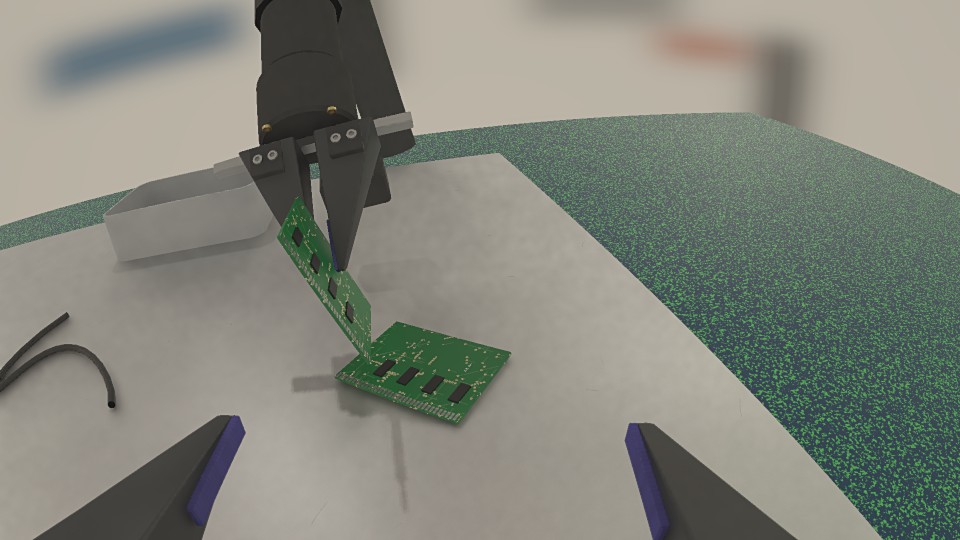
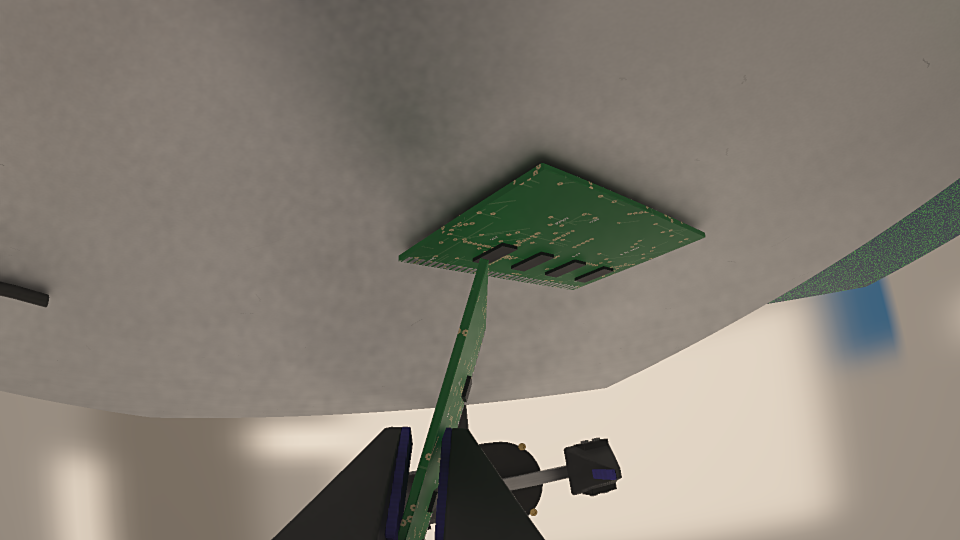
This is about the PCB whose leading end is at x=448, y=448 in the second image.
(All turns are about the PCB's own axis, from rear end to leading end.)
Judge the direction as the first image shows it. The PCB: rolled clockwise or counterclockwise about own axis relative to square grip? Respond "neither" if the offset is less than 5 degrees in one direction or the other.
counterclockwise
